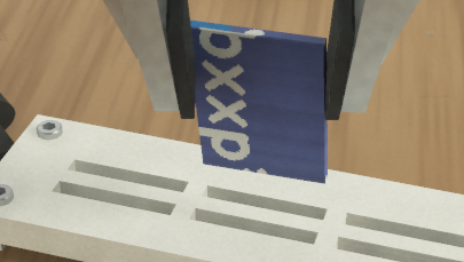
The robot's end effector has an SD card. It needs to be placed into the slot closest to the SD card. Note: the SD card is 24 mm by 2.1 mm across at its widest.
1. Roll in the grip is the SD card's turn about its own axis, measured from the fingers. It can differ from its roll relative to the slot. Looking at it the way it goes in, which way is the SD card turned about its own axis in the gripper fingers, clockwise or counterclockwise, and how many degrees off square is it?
16° clockwise
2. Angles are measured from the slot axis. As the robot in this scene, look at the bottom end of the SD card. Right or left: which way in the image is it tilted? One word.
right
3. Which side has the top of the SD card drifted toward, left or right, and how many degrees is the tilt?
Left, 4°
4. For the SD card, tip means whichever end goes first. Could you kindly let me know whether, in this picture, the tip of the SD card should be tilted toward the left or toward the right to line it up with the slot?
The tip should be tilted toward the left.
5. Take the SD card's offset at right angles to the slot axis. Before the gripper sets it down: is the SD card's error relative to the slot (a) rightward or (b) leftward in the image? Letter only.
a
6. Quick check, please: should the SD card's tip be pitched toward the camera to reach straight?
Yes
